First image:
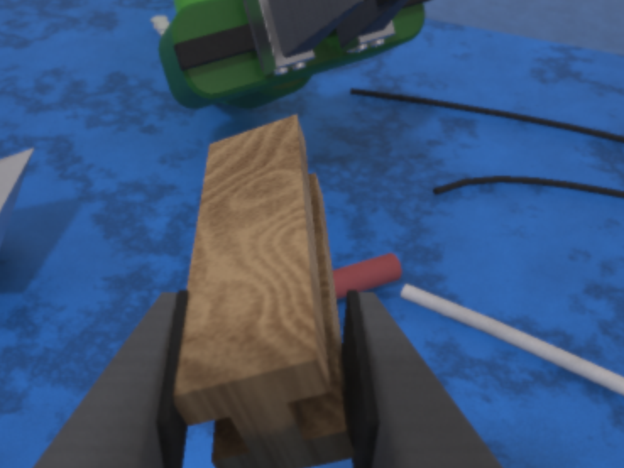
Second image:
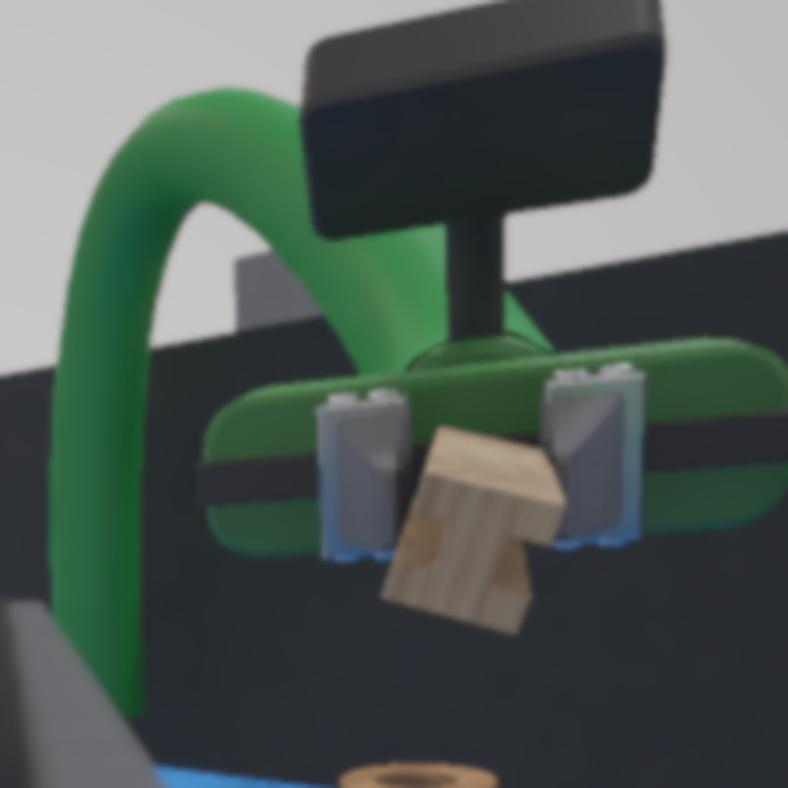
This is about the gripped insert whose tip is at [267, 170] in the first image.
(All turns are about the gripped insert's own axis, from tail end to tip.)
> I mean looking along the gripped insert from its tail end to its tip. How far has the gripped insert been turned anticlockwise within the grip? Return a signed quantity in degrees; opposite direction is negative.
19
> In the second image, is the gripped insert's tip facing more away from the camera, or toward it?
toward
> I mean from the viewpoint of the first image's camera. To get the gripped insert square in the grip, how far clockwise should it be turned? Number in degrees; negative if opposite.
19
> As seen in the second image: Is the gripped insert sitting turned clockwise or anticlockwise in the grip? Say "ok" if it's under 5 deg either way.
clockwise
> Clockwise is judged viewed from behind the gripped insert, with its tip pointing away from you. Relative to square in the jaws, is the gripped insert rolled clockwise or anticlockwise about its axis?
anticlockwise
